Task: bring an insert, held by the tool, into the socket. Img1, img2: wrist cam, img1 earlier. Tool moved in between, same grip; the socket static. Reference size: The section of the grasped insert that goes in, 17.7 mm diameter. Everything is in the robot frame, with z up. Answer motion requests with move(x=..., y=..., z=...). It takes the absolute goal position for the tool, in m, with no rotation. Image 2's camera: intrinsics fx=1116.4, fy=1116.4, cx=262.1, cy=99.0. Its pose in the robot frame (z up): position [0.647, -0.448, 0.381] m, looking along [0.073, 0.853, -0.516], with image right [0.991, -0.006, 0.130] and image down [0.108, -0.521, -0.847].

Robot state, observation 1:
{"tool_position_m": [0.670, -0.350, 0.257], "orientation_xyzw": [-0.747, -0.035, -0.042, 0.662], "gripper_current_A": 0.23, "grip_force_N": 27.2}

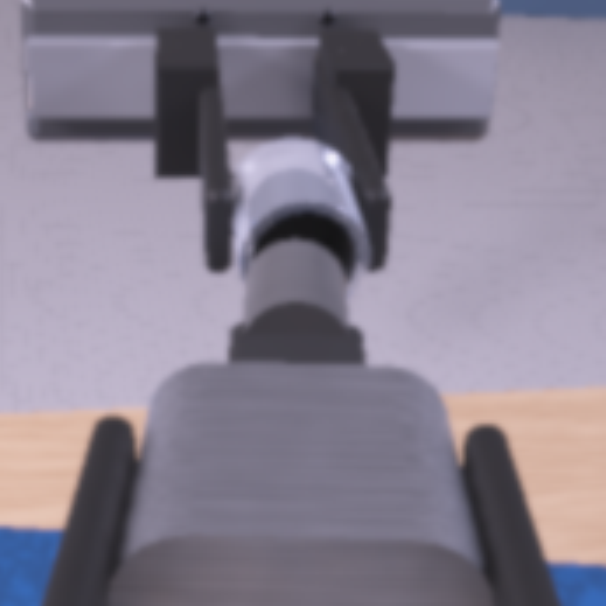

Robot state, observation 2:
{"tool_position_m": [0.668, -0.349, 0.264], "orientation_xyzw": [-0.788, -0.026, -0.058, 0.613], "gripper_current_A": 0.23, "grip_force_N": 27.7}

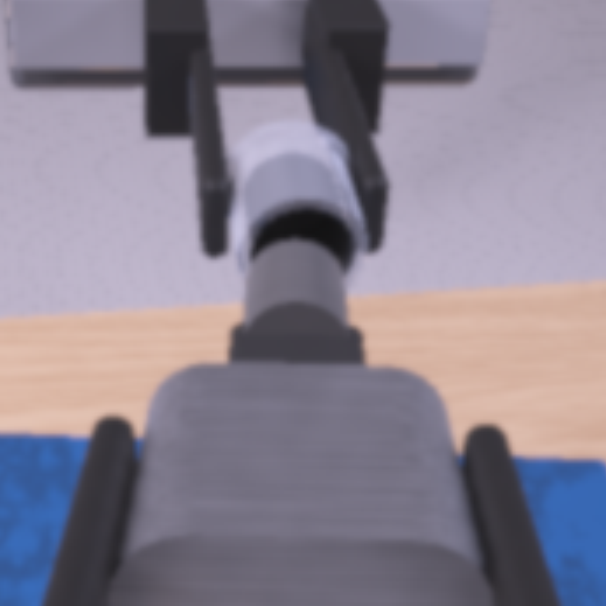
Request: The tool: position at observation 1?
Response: [0.670, -0.350, 0.257]
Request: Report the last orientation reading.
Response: [-0.788, -0.026, -0.058, 0.613]
